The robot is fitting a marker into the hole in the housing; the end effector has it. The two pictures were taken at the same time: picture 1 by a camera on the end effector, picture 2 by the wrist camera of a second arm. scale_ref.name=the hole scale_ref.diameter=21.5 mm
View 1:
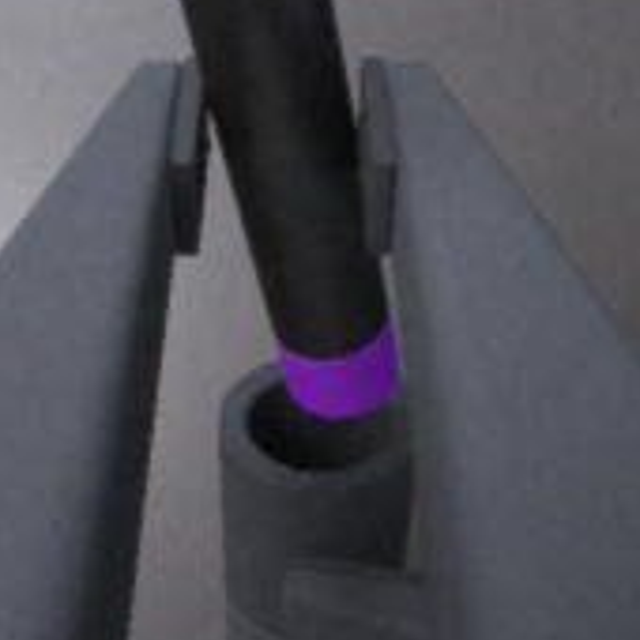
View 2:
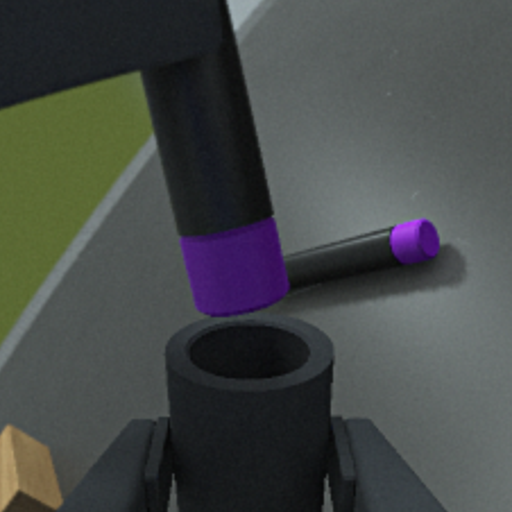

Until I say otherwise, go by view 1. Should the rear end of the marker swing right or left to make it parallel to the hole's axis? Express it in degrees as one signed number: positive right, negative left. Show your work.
Leading end at (344, 376)
50 mm back along its center line: (280, 102)
If it were straight, that would be at (357, 60)
The difference has a component of 74.3 px left
At about 8.68 px/mm, that's 74.3 / 8.68 = 8.6 mm
Its rear end leans asin(8.6 / 50) = 10° that way, so its leading end points right
Final answer: 10
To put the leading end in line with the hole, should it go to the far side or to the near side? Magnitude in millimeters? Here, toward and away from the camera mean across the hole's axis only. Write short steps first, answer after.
View 1: leading end at (344, 376), hole at (320, 417)
View 2: leading end at (243, 302), hole at (249, 347)
Let g be the gap along the axis, d the offset away from view 1's camera, and s the offset to the right in view 1
s ≈ 3.2 mm
In view 1 it looks 6.1 mm out along the axis: 0.71 g + 0.7 d - 0.01 s = 6.1
In view 2 it looks -0.9 mm across the axis (right is positive): 0.98 d + 0.22 s = -0.9
Solving: g = 10.3 mm, d = -1.6 mm
Final answer: Far side, 1.6 mm
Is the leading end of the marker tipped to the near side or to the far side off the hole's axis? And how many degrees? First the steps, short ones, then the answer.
If it were straight, the marker would be seen about 48° from end-on
It's seen about 39° from end-on
Its rear end leans 48 - 39 = 9° to the near side, so its leading end points to the far side
Final answer: Far side, 9°
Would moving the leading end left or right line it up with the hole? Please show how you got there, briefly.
Leading end at (344, 376), hole at (320, 417)
Gap along the axis ≈ 10.2 mm
Pushed straight in, it lands at (341, 426)
Its miss has a component of 21.9 px right
Scale that way ≈ 6.85 px/mm
Offset = 21.9 / 6.85 = 3.2 mm
Final answer: Left
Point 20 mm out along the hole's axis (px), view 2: (248, 239)
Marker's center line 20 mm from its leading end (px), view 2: (216, 184)
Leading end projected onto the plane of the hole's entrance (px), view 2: (244, 356)
